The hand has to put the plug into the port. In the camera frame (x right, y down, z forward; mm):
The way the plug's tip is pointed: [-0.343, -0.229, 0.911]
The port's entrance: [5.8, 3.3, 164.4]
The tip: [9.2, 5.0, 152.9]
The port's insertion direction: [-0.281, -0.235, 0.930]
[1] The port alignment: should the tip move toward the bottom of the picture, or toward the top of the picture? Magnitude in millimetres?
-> 1.2 mm down
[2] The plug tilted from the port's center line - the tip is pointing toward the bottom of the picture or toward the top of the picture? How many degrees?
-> 0.1° down
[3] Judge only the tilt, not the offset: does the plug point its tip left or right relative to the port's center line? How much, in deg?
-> 3.8° left
